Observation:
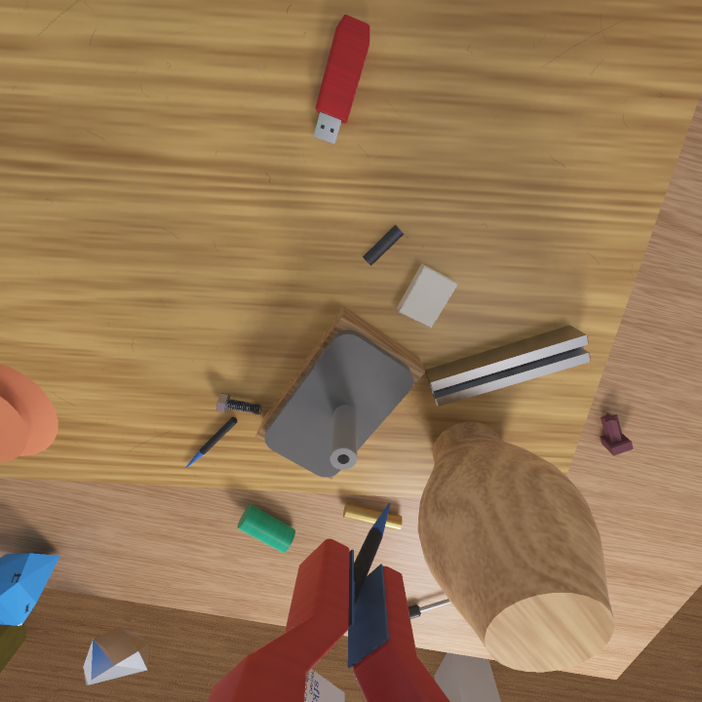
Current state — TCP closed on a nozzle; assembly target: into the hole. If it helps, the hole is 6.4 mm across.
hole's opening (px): (343, 459)
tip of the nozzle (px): (389, 503)
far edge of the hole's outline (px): (343, 464)
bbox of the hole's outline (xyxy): [337, 454, 349, 464]
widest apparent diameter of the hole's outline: 12 px
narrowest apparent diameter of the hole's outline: 10 px
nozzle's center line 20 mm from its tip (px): (377, 530)
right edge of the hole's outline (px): (349, 459)
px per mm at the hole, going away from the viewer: 1.5
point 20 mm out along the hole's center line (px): (342, 486)
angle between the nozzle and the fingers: 25°
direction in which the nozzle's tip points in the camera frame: [0.33, -0.14, 0.93]
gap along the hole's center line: 34 mm
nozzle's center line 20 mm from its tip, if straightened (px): (393, 542)
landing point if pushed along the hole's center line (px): (383, 454)
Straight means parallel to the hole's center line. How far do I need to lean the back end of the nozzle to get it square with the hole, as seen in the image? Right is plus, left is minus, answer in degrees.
18°
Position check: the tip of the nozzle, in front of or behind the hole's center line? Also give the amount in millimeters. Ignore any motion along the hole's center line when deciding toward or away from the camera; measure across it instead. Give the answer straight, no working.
2 mm in front
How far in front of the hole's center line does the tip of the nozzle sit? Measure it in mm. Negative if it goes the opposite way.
2
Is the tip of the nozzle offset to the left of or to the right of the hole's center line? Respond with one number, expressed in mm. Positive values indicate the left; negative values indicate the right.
-22
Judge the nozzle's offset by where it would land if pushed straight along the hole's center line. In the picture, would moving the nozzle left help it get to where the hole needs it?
Yes
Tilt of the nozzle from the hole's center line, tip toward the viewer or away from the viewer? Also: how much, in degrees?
14° away
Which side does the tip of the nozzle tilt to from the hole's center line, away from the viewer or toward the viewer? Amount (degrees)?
14° away
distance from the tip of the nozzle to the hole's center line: 22 mm
